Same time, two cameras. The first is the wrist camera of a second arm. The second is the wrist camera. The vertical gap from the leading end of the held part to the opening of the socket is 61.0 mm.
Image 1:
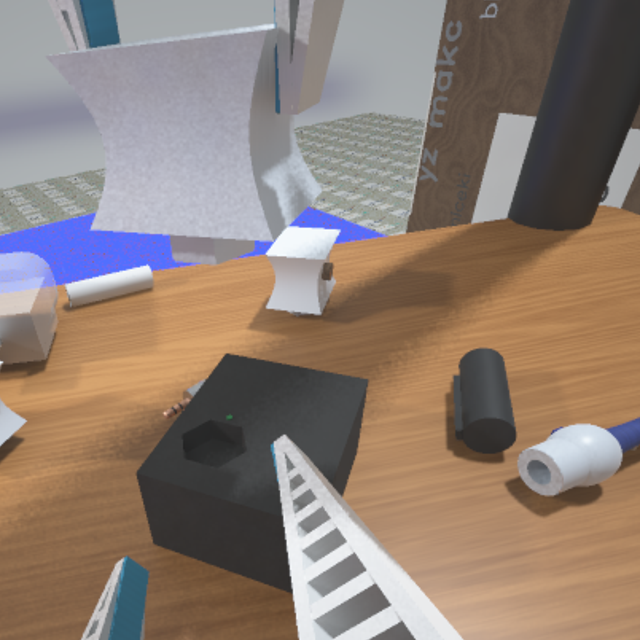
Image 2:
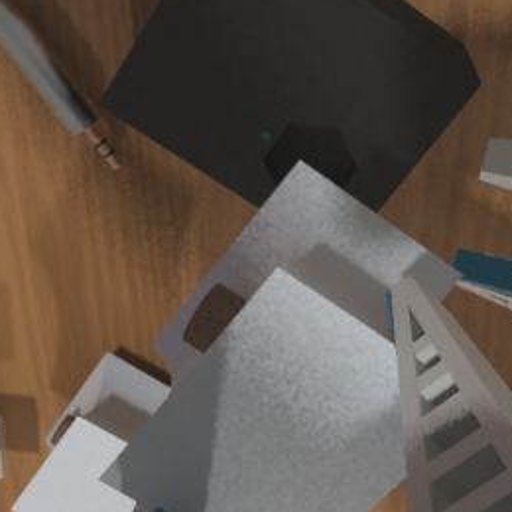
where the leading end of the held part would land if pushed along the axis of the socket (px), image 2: (319, 149)
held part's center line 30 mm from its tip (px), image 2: (288, 401)
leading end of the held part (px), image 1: (212, 248)
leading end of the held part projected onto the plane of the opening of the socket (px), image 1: (227, 445)
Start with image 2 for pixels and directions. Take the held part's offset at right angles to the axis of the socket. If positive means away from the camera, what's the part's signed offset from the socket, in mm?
-4.0 mm
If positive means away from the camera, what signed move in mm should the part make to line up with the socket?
+4.0 mm
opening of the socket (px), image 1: (214, 442)
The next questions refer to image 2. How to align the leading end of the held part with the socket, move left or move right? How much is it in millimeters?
left, 1.7 mm
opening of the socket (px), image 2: (310, 164)
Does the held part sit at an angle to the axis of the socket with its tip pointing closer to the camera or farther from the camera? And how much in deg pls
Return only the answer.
closer, 2 degrees
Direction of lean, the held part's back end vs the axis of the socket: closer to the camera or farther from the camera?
farther
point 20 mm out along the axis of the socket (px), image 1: (208, 390)
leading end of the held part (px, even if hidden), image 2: (305, 283)
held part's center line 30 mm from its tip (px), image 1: (195, 91)
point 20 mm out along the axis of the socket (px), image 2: (305, 200)
